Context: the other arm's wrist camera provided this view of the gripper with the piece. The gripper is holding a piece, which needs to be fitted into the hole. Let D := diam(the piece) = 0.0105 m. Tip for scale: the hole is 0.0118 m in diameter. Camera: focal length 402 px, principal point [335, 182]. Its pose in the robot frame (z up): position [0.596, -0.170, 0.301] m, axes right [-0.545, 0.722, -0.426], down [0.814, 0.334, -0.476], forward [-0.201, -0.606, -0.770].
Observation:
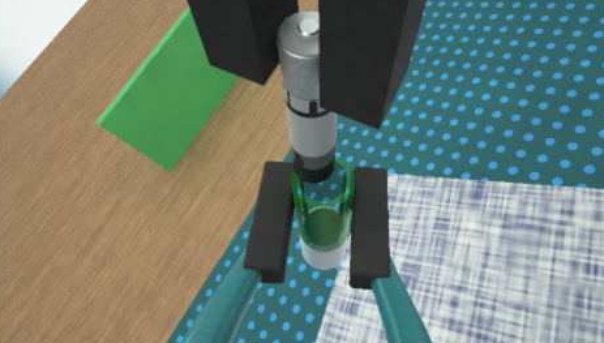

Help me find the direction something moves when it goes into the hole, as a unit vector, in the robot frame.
[0.22, -0.39, -0.89]
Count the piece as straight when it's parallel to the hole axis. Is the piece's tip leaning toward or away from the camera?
It's leaning away from the camera.
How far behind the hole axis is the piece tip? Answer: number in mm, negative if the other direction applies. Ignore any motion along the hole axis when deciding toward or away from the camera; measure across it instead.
3.8
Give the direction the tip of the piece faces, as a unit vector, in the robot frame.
[0.20, -0.42, -0.89]
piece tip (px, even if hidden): [314, 165]
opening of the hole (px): [323, 179]
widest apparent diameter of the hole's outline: 46 px
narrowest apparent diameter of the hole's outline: 40 px
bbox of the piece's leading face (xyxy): [294, 148, 333, 183]
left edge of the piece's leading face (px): [294, 166]
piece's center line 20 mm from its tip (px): [312, 120]
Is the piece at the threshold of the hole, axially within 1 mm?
yes
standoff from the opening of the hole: 0.3 mm
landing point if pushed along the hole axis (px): [314, 166]
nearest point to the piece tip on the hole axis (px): [323, 178]
